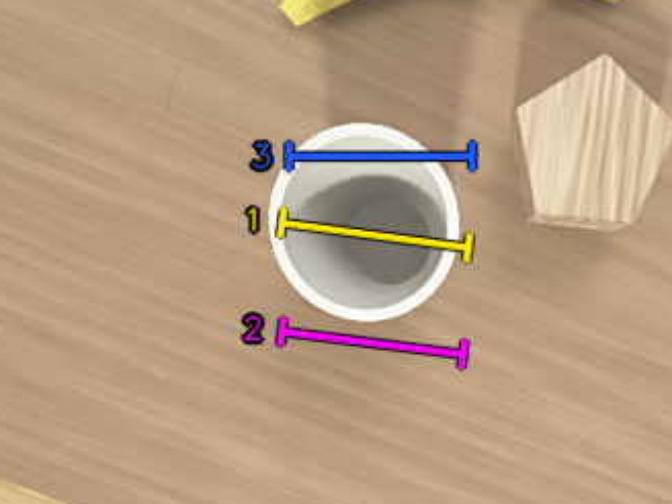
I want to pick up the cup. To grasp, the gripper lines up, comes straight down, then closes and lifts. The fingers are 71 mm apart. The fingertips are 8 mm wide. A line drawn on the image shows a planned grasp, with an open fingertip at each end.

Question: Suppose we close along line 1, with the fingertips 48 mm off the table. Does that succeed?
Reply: Yes
